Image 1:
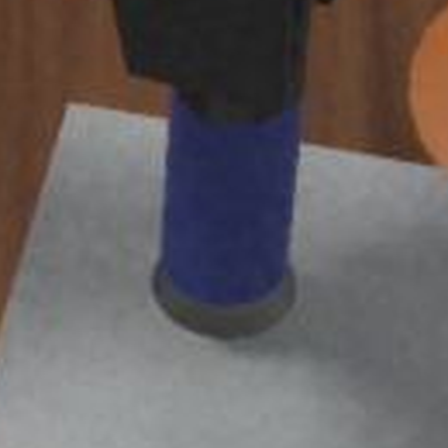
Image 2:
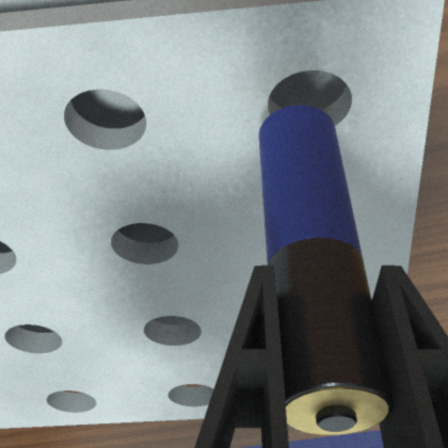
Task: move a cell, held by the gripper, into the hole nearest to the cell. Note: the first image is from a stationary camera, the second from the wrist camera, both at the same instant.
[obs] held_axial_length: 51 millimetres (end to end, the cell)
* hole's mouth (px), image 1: x=224, y=283
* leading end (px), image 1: x=223, y=259
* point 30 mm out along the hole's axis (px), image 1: x=240, y=100
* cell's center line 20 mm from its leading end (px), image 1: x=234, y=135
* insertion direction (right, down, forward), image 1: [-0.05, 0.66, 0.75]
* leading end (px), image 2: x=296, y=132
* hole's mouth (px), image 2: x=309, y=103
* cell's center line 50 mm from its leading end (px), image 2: x=335, y=413
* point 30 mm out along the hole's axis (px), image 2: x=330, y=227
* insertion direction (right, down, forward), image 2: [0.00, -0.63, 0.77]
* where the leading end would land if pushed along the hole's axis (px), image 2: x=293, y=105
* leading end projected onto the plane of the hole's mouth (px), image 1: x=220, y=304

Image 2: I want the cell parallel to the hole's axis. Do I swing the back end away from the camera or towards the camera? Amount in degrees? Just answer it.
0°

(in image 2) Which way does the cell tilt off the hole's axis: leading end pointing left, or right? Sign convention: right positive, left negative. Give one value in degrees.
0

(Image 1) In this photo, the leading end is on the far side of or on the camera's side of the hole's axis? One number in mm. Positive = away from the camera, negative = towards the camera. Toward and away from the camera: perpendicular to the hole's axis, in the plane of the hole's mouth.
-3.2

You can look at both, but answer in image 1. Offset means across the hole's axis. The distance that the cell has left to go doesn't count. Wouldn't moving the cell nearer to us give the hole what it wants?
No
